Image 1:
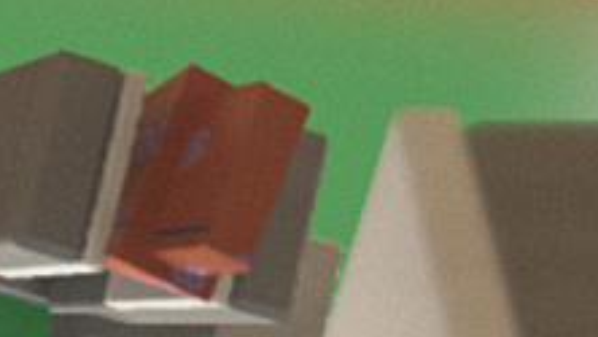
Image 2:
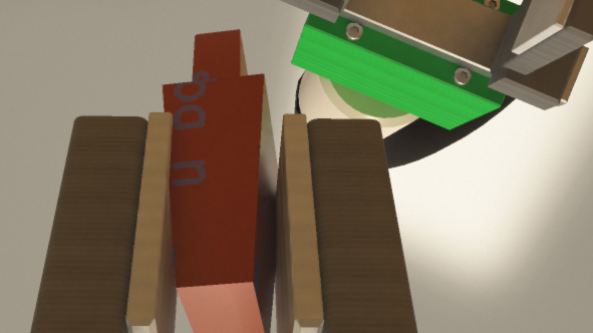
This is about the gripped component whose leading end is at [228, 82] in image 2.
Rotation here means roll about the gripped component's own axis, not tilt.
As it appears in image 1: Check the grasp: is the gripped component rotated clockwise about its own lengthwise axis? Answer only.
Yes
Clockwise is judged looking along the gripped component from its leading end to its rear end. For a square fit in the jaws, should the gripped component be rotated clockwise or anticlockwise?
Anticlockwise
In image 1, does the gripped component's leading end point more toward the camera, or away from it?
Toward
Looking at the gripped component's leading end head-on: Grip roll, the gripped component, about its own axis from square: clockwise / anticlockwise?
Clockwise
